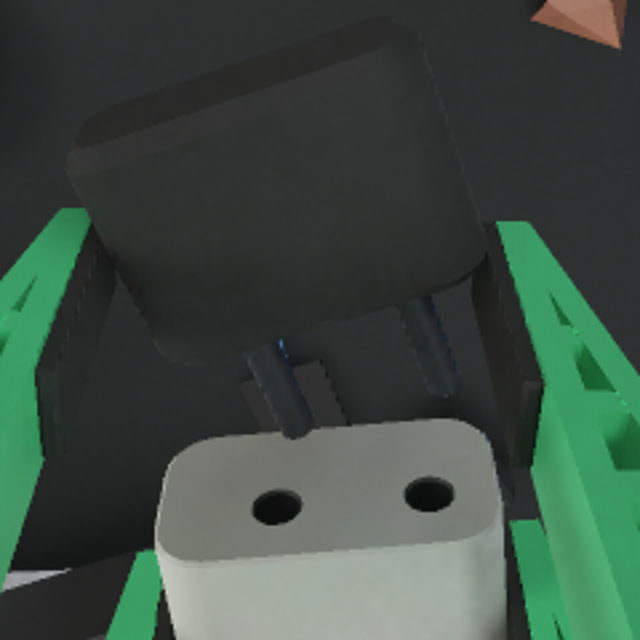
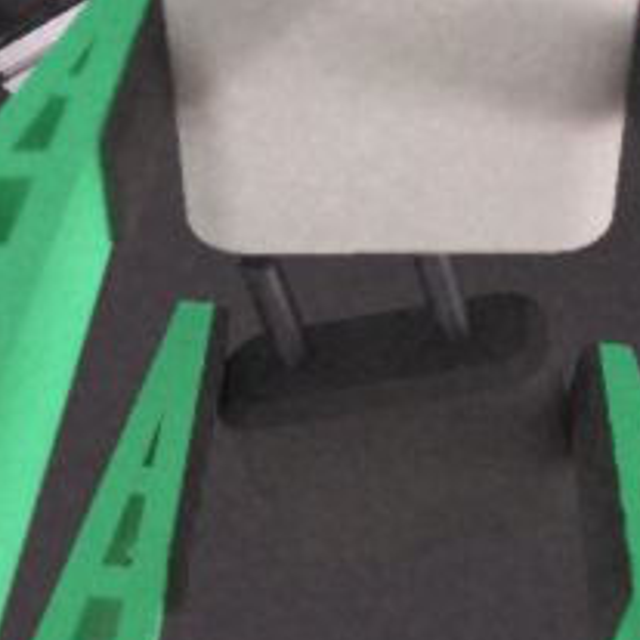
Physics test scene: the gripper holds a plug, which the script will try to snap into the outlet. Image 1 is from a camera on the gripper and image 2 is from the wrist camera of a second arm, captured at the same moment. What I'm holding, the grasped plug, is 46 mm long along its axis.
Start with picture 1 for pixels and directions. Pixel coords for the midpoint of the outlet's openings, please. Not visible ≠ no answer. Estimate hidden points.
[353, 500]

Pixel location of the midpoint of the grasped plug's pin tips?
[372, 408]

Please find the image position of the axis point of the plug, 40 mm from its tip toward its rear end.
[253, 129]

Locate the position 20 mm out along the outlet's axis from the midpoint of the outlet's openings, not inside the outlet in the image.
[337, 368]

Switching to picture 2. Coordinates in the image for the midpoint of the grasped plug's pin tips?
[339, 242]

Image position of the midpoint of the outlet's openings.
[369, 194]

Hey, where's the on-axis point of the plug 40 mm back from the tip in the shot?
[422, 473]

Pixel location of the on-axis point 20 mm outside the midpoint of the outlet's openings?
[371, 330]

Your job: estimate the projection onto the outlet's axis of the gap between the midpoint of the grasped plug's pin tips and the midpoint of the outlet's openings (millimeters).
11 mm

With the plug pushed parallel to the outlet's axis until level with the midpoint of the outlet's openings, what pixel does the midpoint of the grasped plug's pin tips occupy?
[337, 168]

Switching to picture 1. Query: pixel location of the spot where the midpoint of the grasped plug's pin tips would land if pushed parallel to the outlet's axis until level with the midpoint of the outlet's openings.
[379, 475]

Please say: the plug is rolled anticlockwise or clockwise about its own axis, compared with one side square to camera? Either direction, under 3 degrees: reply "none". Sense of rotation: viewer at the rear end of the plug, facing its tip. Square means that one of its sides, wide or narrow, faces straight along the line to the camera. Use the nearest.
Clockwise

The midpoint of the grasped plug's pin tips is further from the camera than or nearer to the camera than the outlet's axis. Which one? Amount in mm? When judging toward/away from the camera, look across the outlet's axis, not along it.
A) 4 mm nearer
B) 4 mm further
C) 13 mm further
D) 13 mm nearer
B

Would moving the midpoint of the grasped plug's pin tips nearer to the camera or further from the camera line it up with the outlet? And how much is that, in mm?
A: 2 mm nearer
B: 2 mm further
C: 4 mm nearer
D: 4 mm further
C

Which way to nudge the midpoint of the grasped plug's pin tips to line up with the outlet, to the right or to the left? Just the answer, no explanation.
Left

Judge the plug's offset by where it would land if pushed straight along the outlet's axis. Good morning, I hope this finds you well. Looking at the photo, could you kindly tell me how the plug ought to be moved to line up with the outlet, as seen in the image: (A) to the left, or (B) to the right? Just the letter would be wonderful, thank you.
A

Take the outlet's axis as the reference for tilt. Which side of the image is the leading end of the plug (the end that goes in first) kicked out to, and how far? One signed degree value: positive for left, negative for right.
-14°

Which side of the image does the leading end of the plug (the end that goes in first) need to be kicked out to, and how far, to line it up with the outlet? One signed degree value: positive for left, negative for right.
14°

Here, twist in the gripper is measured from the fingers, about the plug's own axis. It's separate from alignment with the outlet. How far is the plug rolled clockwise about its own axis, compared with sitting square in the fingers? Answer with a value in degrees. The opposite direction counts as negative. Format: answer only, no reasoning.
0

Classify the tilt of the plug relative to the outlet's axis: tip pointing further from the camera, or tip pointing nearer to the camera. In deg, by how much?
0 degrees
